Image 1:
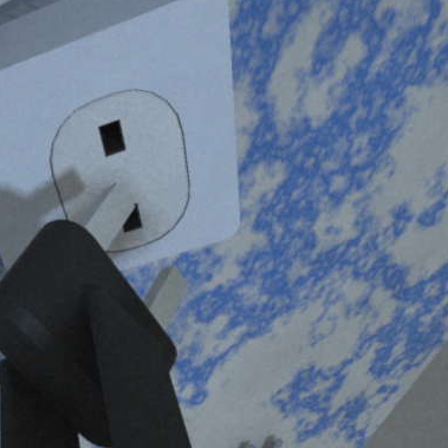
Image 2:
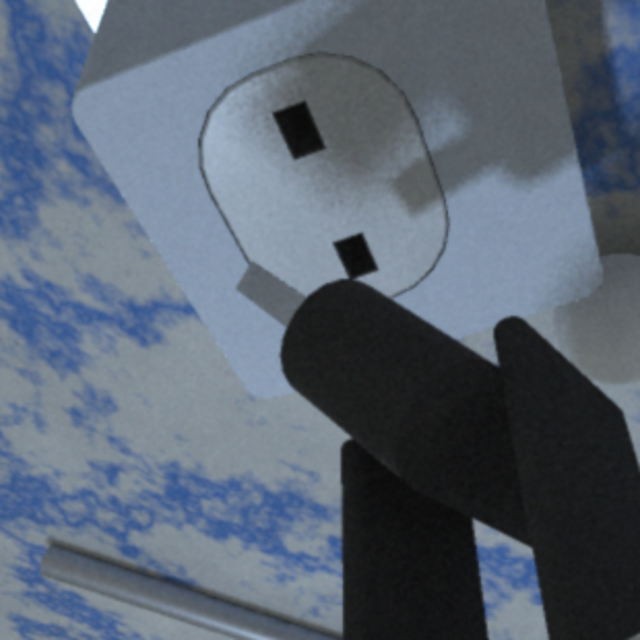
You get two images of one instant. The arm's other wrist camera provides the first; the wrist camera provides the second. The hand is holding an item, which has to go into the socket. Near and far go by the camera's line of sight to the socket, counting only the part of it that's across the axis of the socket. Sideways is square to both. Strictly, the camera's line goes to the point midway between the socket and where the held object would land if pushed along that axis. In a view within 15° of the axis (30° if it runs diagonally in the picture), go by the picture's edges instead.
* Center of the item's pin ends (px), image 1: [149, 238]
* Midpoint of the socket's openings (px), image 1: [122, 180]
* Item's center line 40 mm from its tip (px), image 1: [67, 370]
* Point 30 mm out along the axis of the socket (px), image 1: [140, 247]
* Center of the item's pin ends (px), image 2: [320, 323]
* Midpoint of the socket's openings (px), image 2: [329, 197]
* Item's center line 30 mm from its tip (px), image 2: [455, 420]
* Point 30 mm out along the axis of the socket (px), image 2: [334, 315]
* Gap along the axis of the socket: 29 mm
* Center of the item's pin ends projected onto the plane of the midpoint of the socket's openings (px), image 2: [317, 208]
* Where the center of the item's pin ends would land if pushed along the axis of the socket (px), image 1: [130, 174]

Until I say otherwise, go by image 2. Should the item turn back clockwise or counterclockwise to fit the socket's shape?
clockwise

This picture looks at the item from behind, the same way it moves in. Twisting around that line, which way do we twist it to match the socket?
Clockwise.

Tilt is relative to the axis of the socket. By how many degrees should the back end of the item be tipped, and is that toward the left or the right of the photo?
30.0°, toward the left.

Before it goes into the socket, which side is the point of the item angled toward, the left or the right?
It's angled toward the left.

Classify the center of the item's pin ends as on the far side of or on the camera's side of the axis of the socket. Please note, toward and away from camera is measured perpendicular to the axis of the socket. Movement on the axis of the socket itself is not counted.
Far side

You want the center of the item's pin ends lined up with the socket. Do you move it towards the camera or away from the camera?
Towards

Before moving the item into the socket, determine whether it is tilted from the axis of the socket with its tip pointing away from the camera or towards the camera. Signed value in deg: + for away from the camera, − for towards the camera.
11.5

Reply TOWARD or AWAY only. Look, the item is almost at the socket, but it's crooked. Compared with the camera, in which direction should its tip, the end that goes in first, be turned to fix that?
TOWARD

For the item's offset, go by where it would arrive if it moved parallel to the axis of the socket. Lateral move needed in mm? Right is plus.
2 mm

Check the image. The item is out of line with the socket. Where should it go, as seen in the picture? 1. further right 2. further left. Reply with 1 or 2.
1

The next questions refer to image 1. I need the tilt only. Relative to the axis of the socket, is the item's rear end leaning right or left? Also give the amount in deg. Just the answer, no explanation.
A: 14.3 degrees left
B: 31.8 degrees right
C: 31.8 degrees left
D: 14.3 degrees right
C

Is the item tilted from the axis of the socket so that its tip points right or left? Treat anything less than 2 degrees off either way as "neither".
Right
